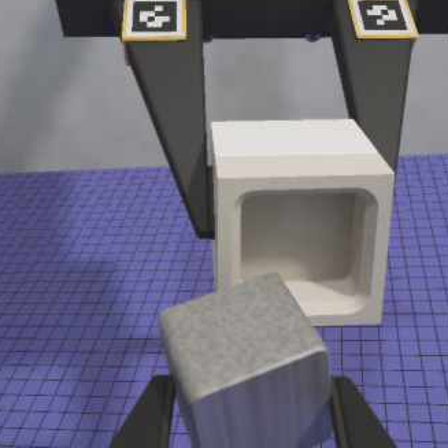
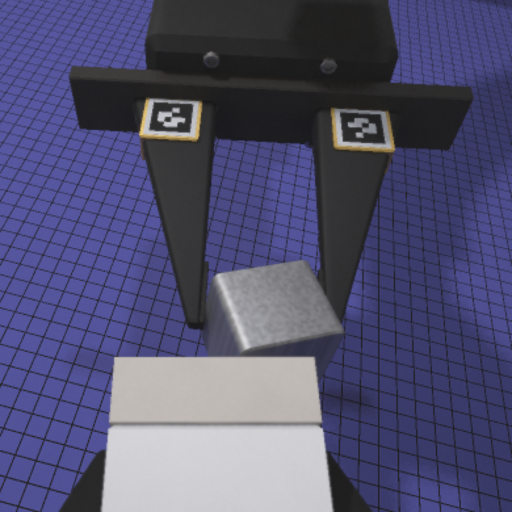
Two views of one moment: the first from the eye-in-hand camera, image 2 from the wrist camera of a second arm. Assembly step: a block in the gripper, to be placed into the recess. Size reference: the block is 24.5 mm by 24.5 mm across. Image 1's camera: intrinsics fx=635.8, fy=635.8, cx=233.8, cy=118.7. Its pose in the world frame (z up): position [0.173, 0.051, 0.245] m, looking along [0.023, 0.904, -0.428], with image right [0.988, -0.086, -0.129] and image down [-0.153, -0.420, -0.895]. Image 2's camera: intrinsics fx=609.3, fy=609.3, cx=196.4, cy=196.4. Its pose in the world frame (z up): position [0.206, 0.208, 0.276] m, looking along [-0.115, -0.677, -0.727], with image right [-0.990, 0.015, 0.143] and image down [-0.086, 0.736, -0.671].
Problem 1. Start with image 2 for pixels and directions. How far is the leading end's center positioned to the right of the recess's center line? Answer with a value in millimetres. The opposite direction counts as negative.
+15

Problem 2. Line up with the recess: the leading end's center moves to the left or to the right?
Left

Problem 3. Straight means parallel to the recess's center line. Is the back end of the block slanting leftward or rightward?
It slants leftward.

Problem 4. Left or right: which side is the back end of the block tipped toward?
Left

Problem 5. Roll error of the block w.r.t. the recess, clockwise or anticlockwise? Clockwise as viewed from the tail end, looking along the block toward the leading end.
Anticlockwise

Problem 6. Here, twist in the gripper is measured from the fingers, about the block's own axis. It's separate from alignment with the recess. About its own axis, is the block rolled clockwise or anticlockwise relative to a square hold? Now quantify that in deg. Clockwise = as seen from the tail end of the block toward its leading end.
6.9° anticlockwise

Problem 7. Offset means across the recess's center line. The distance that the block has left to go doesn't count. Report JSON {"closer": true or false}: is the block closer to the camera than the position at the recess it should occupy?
{"closer": false}

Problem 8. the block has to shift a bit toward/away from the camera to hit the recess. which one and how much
toward, 14 mm

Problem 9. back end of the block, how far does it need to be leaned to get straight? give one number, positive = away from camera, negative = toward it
-5.7°

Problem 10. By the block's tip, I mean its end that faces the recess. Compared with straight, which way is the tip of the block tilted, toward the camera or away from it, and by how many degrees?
Toward the camera, 5.7°

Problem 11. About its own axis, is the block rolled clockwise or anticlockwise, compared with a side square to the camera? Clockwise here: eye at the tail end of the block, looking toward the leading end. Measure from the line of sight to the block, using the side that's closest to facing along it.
Anticlockwise
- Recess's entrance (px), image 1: (303, 254)
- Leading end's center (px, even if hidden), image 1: (226, 335)
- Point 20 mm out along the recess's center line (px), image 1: (323, 315)
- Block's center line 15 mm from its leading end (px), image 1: (255, 395)
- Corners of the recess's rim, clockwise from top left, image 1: (241, 199), (369, 196), (360, 305), (240, 310)
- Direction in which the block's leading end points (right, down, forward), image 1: [-0.35, -0.42, 0.84]
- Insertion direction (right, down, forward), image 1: [-0.07, -0.32, 0.94]
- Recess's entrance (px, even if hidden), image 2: (212, 391)
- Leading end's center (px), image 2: (283, 370)
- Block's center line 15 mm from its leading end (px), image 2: (260, 315)
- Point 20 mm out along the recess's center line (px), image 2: (211, 299)
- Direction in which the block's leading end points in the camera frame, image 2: [0.28, 0.69, -0.66]
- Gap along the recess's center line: 9 mm
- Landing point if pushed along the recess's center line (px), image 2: (287, 410)
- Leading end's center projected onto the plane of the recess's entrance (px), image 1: (223, 308)

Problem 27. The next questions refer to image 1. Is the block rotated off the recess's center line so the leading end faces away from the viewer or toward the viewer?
Toward

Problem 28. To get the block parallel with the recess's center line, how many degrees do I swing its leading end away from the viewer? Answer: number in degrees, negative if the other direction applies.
+10.3
